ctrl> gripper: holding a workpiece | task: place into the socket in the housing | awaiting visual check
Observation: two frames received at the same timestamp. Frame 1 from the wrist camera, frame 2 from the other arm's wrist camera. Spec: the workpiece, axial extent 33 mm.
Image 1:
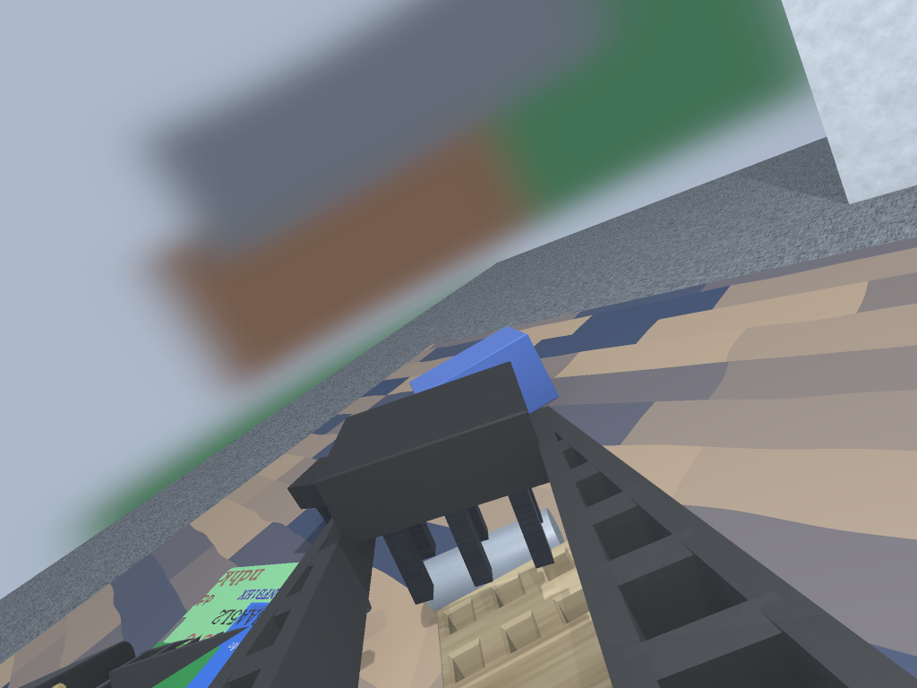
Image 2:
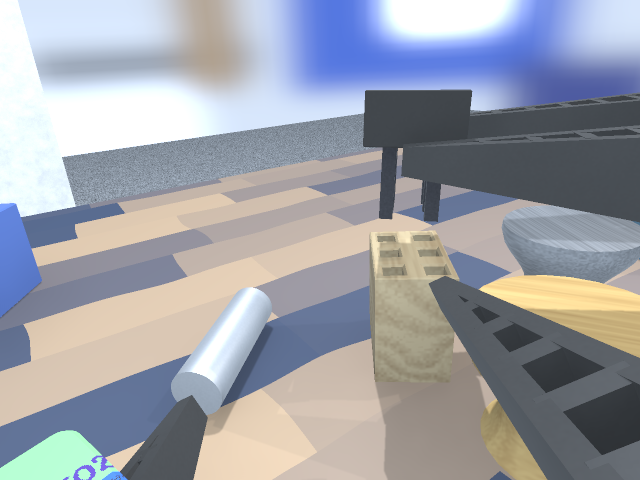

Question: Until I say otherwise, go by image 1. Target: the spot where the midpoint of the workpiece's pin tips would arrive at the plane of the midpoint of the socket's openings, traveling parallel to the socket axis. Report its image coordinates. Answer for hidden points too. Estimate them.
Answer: (512, 607)
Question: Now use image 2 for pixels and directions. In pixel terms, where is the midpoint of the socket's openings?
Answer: (408, 251)
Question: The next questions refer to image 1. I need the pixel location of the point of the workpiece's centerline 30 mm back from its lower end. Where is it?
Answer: (428, 428)
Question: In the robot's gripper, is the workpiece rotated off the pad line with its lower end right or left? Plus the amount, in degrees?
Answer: Left, 7 deg
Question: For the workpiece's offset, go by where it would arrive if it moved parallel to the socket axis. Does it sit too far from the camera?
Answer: Yes.
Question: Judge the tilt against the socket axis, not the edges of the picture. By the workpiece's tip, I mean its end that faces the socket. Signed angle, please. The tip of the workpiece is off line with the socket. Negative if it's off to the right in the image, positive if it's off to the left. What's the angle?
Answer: 7°
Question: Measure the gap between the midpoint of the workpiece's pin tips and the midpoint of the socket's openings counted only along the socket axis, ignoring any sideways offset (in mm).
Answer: 13.9 mm
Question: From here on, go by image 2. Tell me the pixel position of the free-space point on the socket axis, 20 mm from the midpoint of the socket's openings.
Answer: (411, 190)
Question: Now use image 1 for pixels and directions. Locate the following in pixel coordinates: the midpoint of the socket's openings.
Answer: (513, 609)
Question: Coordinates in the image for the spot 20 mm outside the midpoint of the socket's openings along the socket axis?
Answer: (468, 534)
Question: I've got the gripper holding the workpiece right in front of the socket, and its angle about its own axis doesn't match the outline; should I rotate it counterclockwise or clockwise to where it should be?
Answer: Rotate it 7° counterclockwise.
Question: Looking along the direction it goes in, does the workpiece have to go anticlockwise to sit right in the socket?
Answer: Yes
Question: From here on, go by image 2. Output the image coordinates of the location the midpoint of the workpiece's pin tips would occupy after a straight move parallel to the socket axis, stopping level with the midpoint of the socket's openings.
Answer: (406, 251)
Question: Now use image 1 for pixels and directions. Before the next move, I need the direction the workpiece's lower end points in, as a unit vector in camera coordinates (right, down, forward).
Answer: [0.35, 0.90, 0.26]
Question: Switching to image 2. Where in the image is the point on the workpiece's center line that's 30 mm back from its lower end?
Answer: (415, 105)
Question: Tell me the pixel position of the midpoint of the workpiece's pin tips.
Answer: (407, 209)
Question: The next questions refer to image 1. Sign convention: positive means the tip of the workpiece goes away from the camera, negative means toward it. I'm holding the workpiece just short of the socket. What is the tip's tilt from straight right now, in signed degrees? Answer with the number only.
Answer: 4
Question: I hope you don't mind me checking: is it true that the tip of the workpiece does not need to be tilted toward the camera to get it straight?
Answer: No
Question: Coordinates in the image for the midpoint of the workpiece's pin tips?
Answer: (481, 555)
